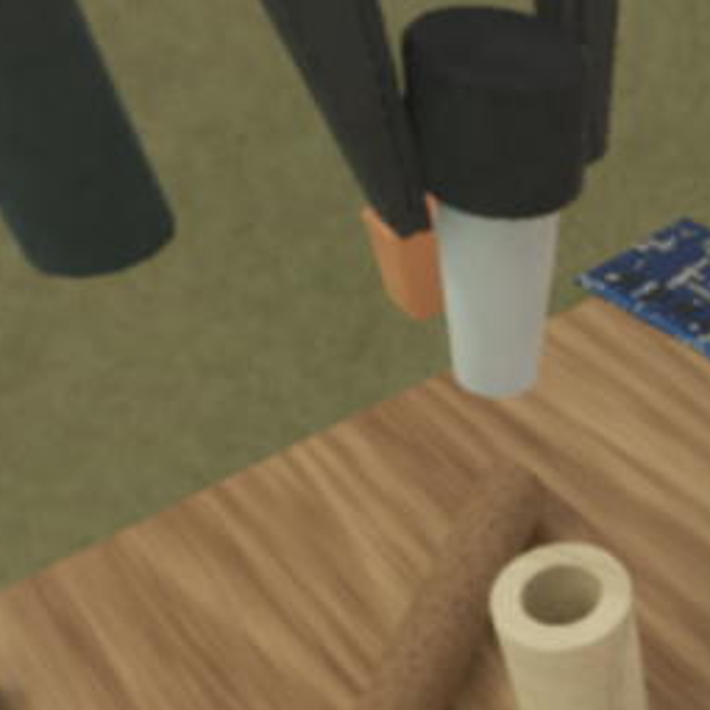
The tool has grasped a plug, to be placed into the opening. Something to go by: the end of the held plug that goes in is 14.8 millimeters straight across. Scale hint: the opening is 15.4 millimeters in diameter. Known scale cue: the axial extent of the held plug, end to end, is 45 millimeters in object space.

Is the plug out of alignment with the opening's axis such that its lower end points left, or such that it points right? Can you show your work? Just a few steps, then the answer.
Lower end at (496, 372)
30 mm back along its center line: (497, 169)
If it were straight, that would be at (449, 169)
The difference has a component of 47.0 px right
At about 8.41 px/mm, that's 47.0 / 8.41 = 5.6 mm
Its back end leans asin(5.6 / 30) = 11° that way, so its lower end points left
So: Left
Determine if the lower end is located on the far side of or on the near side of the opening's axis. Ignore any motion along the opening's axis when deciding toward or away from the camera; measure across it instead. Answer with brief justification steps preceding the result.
Lower end at (496, 372), opening at (561, 594)
Gap along the axis ≈ 54.1 mm
Pushed straight in, it lands at (551, 613)
Its miss has a component of 17.0 px to the near side
Scale that way ≈ 4.1 px/mm
Offset = 17.0 / 4.1 = 4.1 mm
So: Near side
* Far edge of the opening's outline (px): (554, 564)
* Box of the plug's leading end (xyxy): [455, 349, 536, 397]
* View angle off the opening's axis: 42°
